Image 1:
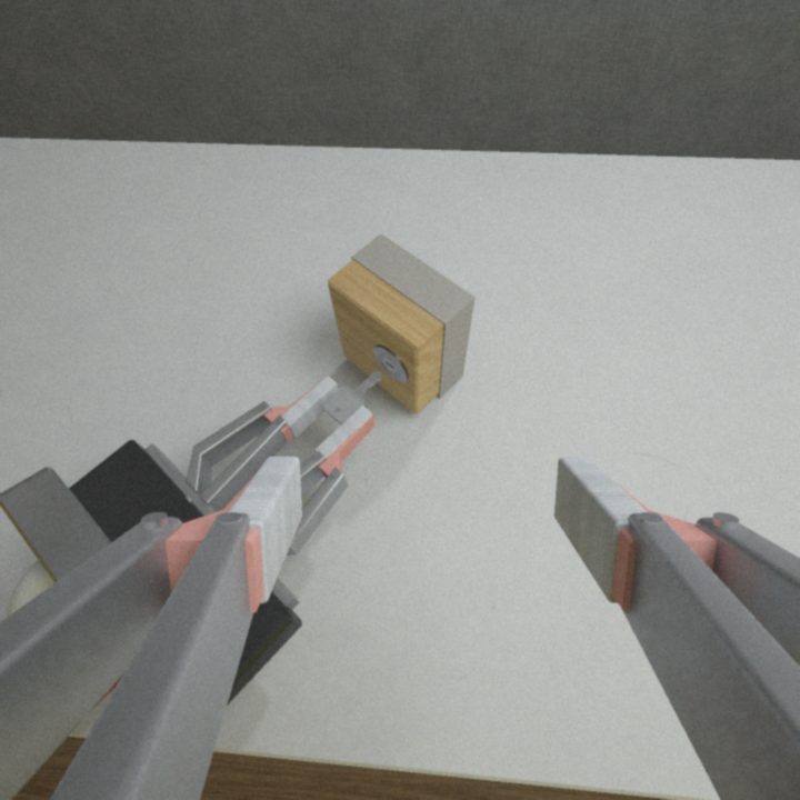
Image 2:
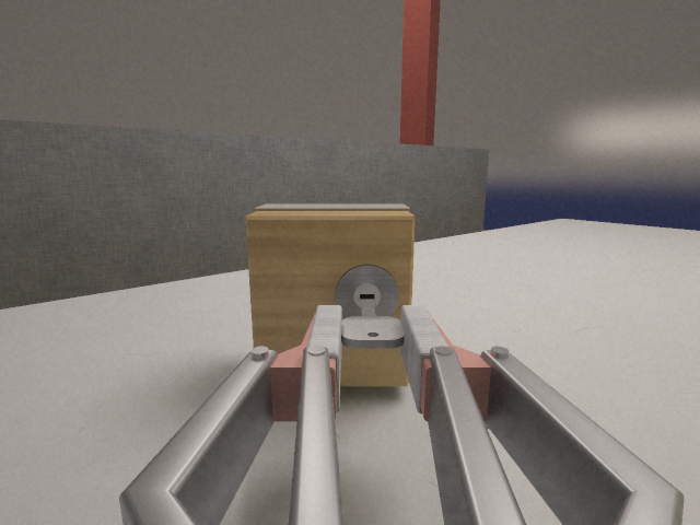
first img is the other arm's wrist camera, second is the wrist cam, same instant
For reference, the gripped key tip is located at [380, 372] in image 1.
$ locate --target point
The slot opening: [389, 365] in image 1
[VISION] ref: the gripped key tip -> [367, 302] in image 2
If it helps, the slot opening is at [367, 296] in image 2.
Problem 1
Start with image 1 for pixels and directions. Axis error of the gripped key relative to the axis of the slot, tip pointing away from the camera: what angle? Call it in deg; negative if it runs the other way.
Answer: 0

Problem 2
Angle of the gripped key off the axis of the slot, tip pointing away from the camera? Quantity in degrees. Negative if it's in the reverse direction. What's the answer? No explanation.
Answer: 0

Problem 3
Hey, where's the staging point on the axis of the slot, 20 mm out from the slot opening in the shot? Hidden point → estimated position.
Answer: [368, 384]

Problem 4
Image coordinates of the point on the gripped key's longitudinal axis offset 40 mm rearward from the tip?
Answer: [336, 413]

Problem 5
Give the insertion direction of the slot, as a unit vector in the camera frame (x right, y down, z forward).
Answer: [0.68, -0.65, 0.33]

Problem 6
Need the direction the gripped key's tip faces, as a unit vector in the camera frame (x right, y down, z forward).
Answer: [0.68, -0.65, 0.33]

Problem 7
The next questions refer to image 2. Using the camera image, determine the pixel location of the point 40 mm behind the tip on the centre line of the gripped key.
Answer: [373, 340]

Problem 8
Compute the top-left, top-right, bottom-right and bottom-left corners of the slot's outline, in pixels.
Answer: [359, 294], [374, 294], [374, 299], [359, 299]

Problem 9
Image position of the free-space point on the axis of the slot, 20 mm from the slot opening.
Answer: [369, 311]

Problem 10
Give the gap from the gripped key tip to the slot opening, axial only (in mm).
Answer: 8.2 mm

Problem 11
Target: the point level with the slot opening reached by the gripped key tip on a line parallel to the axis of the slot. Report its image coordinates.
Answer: [367, 296]

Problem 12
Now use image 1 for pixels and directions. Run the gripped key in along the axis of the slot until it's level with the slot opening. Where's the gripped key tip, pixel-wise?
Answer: [389, 364]

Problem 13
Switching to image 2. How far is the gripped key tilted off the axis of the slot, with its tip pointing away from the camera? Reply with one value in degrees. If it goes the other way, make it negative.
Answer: 0
